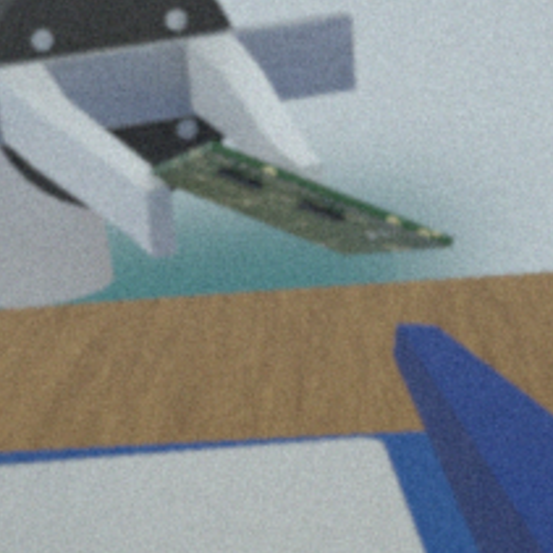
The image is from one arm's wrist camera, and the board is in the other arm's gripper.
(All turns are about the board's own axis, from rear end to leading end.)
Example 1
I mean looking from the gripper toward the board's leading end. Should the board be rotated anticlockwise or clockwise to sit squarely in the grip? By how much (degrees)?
clockwise, 31 deg
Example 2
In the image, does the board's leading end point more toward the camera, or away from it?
toward
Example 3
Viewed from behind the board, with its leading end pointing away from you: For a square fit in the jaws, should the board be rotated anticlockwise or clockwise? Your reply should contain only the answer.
clockwise
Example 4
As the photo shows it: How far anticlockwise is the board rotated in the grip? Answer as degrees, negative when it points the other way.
-31
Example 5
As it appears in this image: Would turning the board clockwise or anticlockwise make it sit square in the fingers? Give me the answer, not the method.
anticlockwise
